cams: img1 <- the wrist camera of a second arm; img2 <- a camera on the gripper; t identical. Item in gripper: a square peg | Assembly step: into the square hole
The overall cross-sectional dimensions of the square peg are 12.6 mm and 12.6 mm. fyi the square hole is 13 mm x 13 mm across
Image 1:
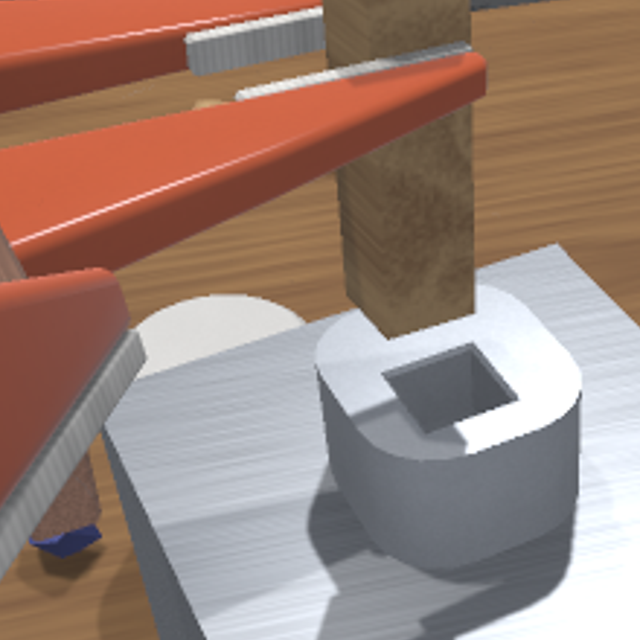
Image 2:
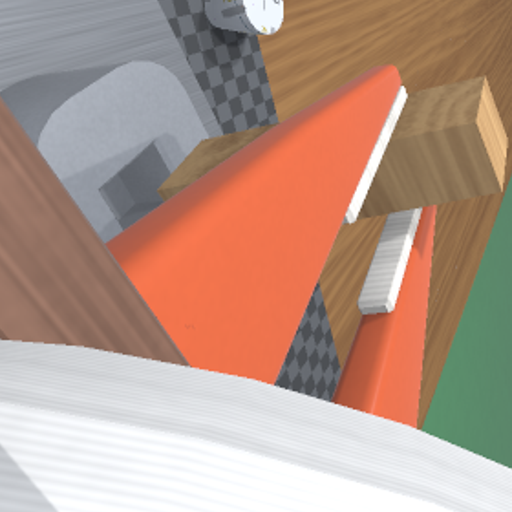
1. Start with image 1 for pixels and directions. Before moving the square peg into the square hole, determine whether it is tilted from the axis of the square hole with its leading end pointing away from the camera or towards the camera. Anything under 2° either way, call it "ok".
Towards
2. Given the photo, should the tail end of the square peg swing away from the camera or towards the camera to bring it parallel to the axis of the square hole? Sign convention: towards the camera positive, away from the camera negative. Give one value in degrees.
5.3
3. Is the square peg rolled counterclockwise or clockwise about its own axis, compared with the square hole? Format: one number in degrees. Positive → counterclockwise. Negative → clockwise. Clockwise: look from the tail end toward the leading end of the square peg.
1.7
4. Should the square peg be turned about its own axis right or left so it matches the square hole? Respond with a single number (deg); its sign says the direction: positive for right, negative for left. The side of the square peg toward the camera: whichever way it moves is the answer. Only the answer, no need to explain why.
-1.7
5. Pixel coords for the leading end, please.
[410, 304]
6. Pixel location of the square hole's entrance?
[449, 386]
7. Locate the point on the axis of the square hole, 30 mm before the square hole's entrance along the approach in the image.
[439, 199]
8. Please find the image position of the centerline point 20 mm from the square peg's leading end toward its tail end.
[403, 163]
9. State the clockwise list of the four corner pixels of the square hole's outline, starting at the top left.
[387, 374], [470, 345], [514, 398], [427, 429]
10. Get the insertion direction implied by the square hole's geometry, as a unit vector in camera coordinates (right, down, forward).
[0.02, 0.74, 0.67]
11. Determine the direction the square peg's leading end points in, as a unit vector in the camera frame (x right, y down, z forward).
[0.00, 0.80, 0.60]
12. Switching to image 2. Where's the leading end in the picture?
[200, 193]
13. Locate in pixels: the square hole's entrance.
[149, 194]
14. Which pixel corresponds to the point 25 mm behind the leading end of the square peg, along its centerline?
[339, 164]
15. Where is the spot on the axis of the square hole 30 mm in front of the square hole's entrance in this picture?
[303, 179]
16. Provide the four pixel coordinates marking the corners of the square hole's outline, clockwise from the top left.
[103, 189], [157, 142], [188, 198], [140, 249]
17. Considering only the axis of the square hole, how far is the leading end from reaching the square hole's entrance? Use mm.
14.1 mm
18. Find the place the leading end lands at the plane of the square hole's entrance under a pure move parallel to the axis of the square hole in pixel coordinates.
[126, 200]
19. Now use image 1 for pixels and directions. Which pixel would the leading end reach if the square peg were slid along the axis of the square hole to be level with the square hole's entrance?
[416, 386]
